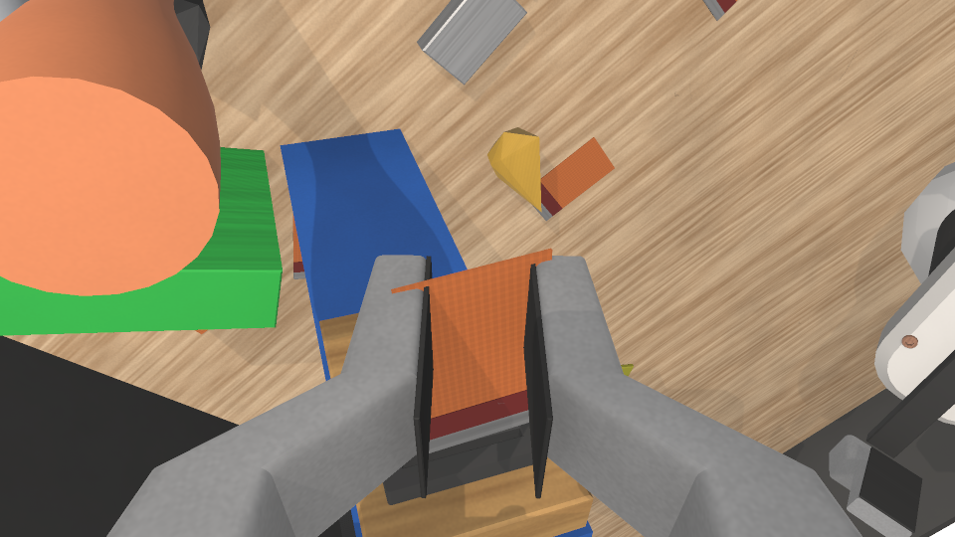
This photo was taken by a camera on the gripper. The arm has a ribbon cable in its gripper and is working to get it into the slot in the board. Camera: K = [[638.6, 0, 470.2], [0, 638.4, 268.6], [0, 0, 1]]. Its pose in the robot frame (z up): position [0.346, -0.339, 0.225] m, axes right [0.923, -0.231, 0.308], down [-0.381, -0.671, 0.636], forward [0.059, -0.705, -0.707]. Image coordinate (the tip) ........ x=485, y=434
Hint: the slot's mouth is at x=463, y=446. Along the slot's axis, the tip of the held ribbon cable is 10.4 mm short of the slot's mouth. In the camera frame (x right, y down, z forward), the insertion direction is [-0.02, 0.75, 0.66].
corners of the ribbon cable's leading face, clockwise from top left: x=424, y=451, x=543, y=414, x=544, y=417, x=425, y=454
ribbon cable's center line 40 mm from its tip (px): x=473, y=274
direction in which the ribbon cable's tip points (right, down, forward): [0.06, 0.73, 0.68]
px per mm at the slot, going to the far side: 4.4
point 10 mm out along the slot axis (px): x=463, y=416
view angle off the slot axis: 32.8°
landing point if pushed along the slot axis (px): x=483, y=465
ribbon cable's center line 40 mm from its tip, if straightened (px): x=495, y=270
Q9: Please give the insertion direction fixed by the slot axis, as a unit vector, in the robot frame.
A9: [-0.26, -0.96, 0.00]
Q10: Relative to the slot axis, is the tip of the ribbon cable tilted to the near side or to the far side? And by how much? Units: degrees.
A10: far side, 1.2°
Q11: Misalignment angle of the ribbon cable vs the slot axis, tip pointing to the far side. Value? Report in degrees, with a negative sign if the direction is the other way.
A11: 1.2
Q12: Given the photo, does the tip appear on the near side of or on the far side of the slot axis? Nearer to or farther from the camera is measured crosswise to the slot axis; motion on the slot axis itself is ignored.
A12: near side
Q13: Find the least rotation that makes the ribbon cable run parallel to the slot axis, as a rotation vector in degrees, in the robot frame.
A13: [0, 0, -5]
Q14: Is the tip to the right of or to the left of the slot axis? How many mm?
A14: right, 4 mm
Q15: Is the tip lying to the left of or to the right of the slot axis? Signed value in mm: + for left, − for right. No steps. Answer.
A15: -4
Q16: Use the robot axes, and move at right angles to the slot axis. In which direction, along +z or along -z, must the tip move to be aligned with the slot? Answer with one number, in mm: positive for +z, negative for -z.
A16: -5
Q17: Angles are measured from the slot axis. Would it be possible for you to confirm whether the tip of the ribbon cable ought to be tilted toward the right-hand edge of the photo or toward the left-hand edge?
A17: It ought to be tilted toward the left-hand edge.
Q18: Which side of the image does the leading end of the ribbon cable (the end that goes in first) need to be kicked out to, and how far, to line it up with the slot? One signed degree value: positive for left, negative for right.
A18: 4.4°
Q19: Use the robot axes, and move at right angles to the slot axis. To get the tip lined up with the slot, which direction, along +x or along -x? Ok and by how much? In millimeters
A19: -x, 2 mm
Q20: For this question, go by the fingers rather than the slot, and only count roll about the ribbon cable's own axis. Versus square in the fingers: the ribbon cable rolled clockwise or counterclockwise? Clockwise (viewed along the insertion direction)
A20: counterclockwise
